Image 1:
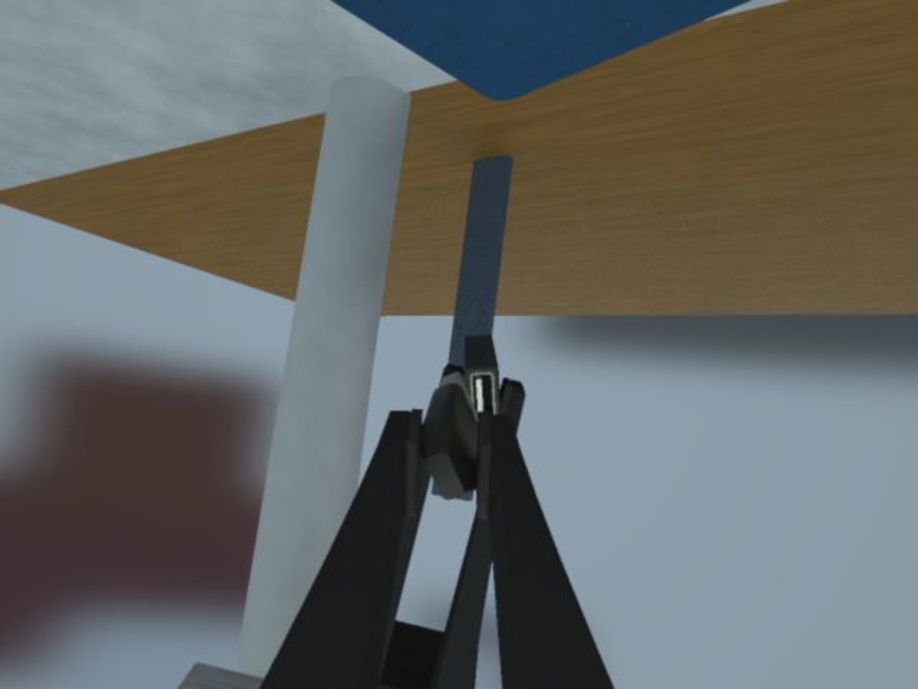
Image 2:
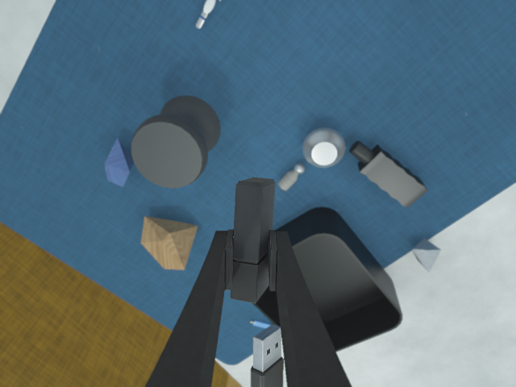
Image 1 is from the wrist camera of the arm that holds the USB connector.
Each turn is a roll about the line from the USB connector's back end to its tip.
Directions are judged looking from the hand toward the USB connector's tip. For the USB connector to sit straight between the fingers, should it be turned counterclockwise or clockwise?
Clockwise
